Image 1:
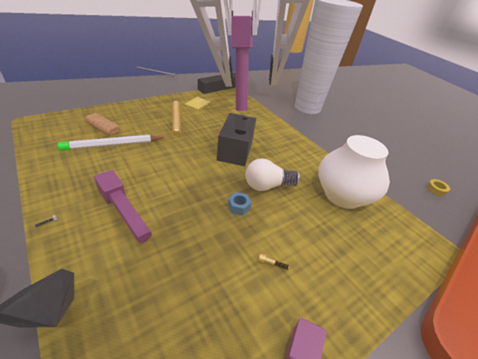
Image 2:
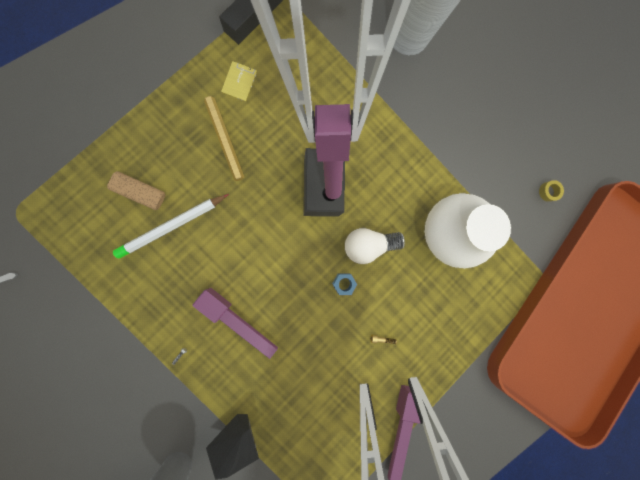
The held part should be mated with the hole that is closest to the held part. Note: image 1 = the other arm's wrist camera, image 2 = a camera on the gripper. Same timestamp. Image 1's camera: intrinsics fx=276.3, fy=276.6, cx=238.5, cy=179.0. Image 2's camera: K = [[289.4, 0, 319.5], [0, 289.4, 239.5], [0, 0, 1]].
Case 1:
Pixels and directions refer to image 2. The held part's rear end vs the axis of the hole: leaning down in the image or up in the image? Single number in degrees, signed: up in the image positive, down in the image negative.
13
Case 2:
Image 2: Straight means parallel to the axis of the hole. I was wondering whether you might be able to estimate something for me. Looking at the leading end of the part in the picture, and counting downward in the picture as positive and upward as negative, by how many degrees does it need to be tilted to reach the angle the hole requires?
-13°
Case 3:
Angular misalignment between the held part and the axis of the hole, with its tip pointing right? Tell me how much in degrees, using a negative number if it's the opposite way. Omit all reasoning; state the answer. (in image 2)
8
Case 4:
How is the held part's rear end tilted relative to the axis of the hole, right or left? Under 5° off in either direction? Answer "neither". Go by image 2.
Left
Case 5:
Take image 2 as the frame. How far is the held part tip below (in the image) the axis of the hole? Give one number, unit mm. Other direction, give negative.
4.0
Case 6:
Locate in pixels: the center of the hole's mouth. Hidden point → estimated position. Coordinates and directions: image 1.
(240, 131)
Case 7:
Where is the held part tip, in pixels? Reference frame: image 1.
(241, 109)
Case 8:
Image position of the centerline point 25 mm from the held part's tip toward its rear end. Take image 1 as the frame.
(241, 84)
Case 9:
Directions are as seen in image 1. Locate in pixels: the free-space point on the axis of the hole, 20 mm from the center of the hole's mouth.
(242, 114)
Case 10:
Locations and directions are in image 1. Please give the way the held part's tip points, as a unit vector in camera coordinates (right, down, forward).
[-0.01, 0.90, 0.44]
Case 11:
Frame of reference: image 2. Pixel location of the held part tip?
(333, 191)
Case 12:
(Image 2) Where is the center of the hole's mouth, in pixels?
(330, 193)
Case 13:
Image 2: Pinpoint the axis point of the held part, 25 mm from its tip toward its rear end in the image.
(333, 175)
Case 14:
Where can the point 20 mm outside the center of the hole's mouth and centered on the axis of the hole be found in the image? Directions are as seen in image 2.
(333, 188)
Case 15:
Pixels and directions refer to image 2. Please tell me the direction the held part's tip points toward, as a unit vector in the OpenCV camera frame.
[0.05, 0.26, 0.96]
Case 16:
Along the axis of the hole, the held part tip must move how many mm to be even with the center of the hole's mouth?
27.4 mm
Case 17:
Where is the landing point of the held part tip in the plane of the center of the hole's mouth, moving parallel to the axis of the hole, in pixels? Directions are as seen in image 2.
(328, 198)
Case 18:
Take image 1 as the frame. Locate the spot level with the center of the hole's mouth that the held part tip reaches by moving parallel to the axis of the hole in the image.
(238, 132)
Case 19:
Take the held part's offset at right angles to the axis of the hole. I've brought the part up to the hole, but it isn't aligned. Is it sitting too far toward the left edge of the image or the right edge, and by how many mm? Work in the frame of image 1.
The left edge, 1.5 mm
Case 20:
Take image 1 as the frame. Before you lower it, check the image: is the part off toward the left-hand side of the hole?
Yes
